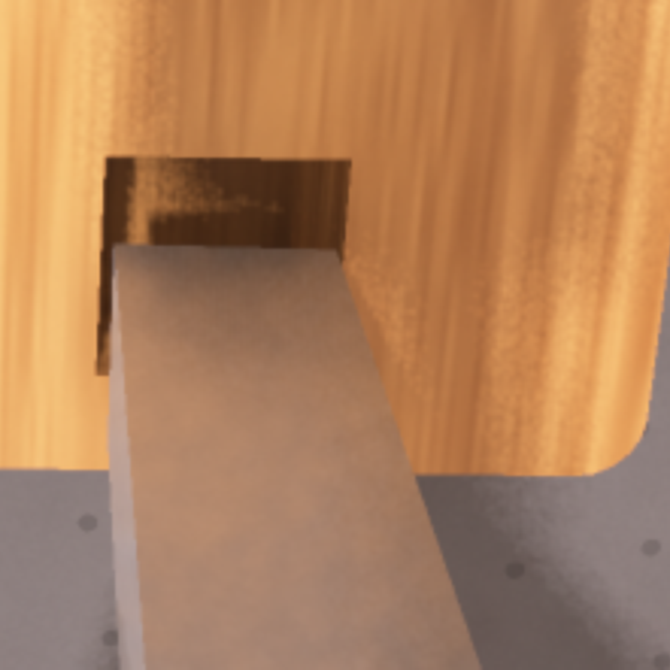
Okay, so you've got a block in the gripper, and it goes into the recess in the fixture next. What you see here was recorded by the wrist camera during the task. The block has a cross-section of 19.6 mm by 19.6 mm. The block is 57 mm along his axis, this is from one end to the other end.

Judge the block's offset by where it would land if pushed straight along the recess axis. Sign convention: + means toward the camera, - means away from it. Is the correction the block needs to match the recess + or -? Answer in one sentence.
The correction is +.
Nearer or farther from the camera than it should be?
farther
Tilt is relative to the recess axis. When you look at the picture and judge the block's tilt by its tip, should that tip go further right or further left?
The tip should go further left.
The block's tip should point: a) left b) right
a
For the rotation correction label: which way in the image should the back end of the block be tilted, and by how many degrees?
Right, 2.3°
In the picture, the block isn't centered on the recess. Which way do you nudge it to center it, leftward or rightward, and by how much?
Rightward, 1.9 mm
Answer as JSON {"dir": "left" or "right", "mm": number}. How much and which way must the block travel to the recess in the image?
{"dir": "right", "mm": 1.9}
